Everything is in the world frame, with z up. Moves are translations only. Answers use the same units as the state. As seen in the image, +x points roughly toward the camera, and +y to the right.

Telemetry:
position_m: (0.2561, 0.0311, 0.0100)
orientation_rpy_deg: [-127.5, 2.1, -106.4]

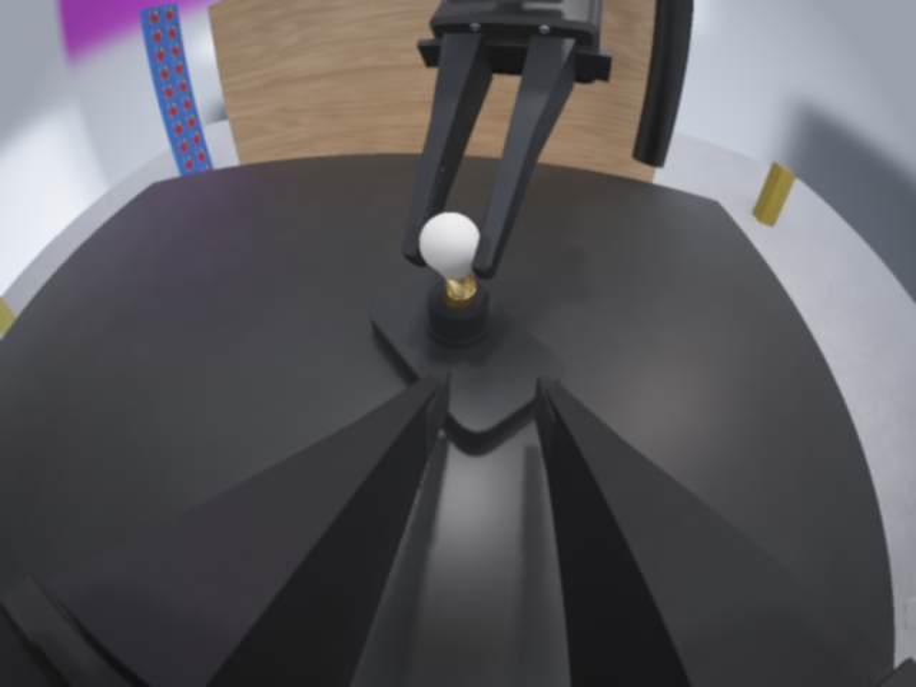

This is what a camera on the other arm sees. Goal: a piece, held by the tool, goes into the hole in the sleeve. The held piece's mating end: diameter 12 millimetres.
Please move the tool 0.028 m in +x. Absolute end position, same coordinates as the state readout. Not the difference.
(0.2841, 0.0311, 0.0100)
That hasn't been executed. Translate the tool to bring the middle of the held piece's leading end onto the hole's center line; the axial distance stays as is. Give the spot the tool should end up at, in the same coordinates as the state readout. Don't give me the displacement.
(0.2577, 0.0296, 0.0100)
